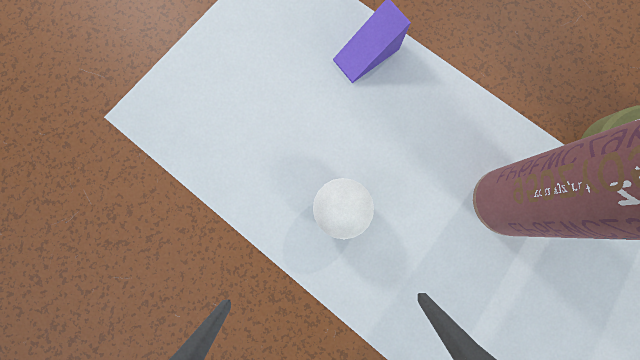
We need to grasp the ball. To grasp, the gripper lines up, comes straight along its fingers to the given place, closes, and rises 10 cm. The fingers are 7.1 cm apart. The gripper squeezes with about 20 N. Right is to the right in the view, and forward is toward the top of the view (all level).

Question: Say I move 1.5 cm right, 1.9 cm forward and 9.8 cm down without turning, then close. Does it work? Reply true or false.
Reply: false

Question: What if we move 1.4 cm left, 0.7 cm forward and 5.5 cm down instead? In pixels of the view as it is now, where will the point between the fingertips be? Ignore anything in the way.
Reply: (298, 264)

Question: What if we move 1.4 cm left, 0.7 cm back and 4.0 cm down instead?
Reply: (295, 297)

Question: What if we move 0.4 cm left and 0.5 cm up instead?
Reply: (313, 304)

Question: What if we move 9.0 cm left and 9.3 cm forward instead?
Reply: (116, 74)

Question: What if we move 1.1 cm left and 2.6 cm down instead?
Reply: (299, 288)

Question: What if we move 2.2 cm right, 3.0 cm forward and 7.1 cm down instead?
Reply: (358, 225)

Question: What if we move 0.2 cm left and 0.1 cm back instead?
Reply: (320, 304)
